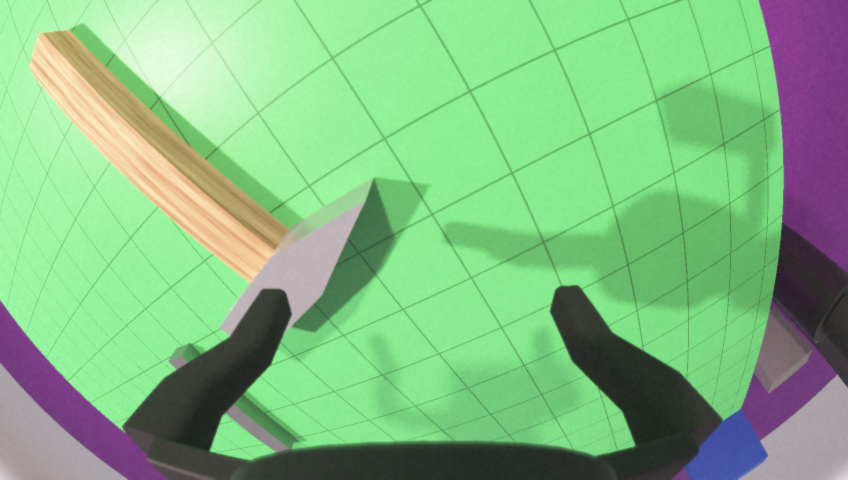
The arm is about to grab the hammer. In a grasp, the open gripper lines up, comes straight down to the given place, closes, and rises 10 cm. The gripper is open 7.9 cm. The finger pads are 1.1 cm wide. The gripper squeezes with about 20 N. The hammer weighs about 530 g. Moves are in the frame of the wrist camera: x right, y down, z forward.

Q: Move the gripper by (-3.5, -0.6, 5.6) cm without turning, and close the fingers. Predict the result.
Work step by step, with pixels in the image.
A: Open fingertips: (264, 268) and (432, 268)
Their height above the table: 1.3 cm
Way in: a finger hits the hammer at (244, 294).
Answer: A finger hits the hammer on the way in.

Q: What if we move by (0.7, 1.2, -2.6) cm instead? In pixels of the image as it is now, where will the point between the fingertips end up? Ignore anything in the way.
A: (451, 380)

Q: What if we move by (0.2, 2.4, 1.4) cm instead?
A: (427, 365)

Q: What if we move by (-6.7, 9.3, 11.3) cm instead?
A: (322, 407)

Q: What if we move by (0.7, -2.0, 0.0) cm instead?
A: (446, 236)
